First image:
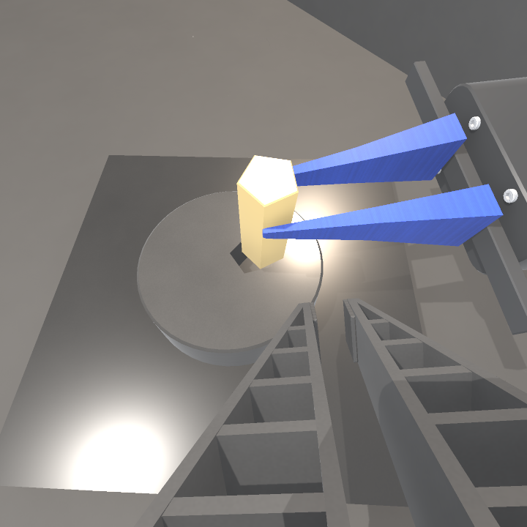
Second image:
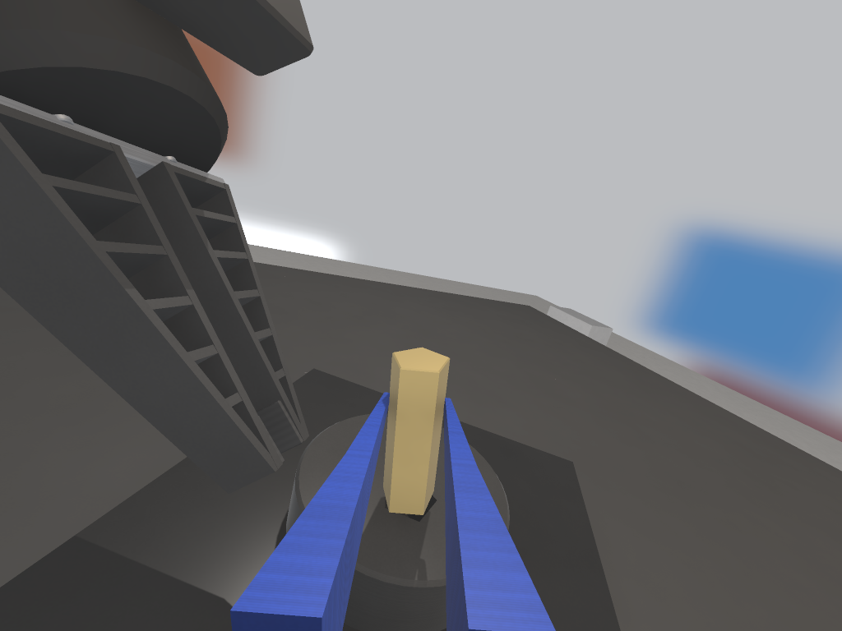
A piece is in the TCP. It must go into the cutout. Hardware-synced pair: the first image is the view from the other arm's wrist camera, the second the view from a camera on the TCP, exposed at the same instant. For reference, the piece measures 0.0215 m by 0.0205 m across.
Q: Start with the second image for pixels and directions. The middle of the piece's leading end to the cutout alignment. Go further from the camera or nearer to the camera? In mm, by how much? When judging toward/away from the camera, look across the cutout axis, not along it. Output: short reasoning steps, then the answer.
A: The second image: leading end at [407, 496], cutout at [408, 496]
The first image: leading end at [263, 249], cutout at [253, 253]
Let g be the gap along the axis, d the offset away from the second image's camera, and s the offset to the right in the second image
s ≈ -0.5 mm
In the second image it looks 0.0 mm out along the axis: 0.73 g + 0.68 d = 0.0
In the first image it looks 5.5 mm across the axis (right is positive): -1.0 d + 0.07 s = 5.5
Solving: g = 5.2 mm, d = -5.5 mm
Answer: 5.5 mm further

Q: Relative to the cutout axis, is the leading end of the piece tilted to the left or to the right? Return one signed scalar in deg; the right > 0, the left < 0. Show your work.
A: Leading end at [407, 496]
50 mm back along its center line: [418, 388]
If it were straight, that would be at [440, 391]
The difference has a component of 21.7 px to the left
At about 2.68 px/mm, that's 21.7 / 2.68 = 8.1 mm
Its rear end leans asin(8.1 / 50) = 9° that way, so its leading end points to the right
Answer: 9

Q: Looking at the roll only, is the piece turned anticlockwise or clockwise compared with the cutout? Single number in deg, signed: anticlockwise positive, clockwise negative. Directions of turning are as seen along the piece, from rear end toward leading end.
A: 12

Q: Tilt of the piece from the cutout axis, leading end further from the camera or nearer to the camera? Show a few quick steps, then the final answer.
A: Leading end at [407, 496]
50 mm back along its center line: [418, 388]
If it were straight, that would be at [440, 391]
The difference has a component of 2.6 px nearer to the camera
At about 1.27 px/mm, that's 2.6 / 1.27 = 2.0 mm
Its rear end leans asin(2.0 / 50) = 2° that way, so its leading end points further from the camera
Answer: further
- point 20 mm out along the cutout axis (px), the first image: [251, 232]
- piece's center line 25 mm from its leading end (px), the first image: [265, 227]
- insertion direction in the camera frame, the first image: [0.01, 0.50, 0.86]
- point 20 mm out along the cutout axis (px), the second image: [420, 458]
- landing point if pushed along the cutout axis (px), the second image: [404, 506]
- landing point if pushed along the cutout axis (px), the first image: [263, 254]

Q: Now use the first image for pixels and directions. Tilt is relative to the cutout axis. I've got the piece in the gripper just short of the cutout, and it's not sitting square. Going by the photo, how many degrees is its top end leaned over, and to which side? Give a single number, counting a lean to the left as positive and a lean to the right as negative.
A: -2°

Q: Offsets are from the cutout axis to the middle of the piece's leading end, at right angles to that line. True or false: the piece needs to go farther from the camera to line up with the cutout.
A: True

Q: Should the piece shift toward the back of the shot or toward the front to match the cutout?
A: Toward the back

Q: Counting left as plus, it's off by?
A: -5.5 mm
